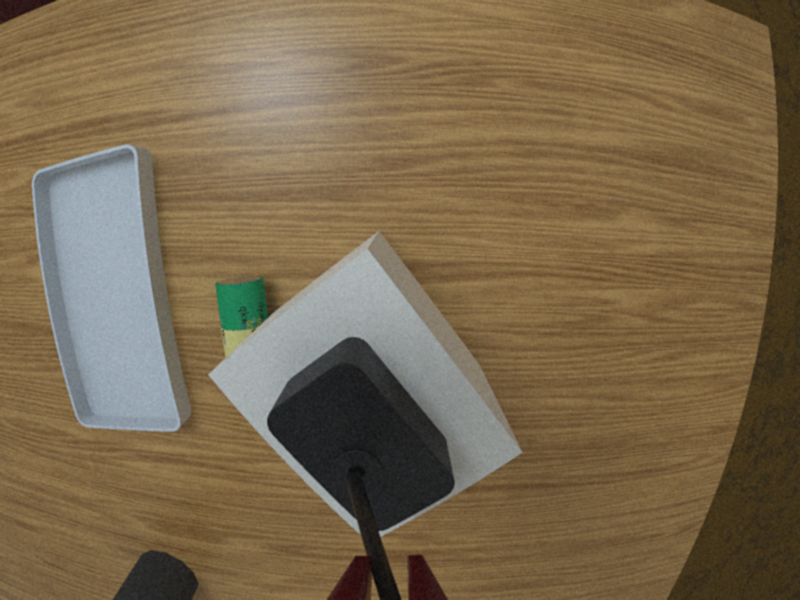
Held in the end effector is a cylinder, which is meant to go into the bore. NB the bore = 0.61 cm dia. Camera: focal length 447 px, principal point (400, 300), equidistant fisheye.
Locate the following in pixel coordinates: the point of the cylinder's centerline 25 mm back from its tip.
(368, 527)
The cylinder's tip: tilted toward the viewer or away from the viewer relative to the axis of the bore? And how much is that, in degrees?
5 degrees toward
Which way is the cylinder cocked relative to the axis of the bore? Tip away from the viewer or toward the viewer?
Toward
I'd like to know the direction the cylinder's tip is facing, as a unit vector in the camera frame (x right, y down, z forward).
[-0.26, -0.32, 0.91]
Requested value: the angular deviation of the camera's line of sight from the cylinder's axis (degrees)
43
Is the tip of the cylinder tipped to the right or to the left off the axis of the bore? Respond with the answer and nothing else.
Left
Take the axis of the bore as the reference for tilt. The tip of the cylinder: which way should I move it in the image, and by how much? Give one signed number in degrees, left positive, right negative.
-16°
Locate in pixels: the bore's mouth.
(356, 472)
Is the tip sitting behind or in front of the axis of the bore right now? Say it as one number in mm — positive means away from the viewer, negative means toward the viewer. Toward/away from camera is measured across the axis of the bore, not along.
-3.4
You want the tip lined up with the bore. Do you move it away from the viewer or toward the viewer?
Away
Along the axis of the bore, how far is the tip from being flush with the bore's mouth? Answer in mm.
8.4 mm
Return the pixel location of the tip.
(353, 477)
